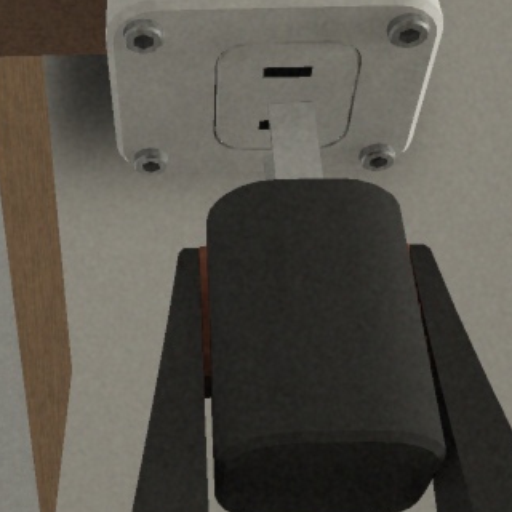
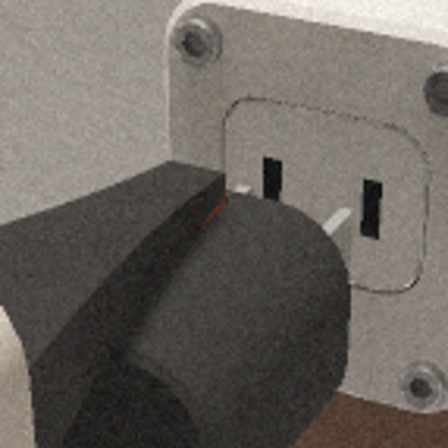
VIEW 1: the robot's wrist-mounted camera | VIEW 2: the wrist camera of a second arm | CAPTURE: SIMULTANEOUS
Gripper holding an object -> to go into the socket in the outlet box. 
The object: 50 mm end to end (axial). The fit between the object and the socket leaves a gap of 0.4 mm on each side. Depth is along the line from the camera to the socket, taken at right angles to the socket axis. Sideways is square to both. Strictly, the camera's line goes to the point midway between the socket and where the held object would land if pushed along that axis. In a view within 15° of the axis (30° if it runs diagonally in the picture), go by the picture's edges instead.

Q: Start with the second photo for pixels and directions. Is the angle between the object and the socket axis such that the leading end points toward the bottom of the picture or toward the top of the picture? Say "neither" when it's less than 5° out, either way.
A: neither

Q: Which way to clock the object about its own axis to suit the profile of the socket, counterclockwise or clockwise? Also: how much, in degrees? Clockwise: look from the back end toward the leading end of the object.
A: 0°

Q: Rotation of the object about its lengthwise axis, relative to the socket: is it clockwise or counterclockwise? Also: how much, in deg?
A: 0°

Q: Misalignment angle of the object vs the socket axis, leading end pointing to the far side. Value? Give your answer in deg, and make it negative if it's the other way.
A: 0
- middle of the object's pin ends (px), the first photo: (286, 130)
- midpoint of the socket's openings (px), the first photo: (284, 99)
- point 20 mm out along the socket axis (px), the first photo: (296, 212)
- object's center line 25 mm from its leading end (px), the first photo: (303, 284)
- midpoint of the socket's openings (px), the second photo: (321, 198)
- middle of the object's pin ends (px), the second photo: (296, 221)
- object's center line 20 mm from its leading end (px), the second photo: (216, 302)
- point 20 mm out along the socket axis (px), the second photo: (243, 275)
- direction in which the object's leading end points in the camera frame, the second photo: [0.48, -0.59, 0.65]
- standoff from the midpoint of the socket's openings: 6 mm
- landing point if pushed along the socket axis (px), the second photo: (318, 199)
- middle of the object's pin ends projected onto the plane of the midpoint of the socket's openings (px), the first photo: (283, 98)
